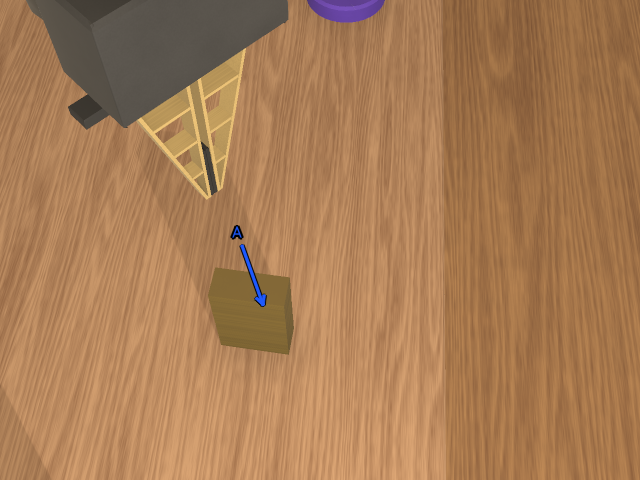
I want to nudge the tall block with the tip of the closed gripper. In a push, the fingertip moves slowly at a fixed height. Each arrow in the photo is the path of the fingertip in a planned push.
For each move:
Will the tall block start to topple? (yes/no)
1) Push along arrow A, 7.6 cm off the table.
yes
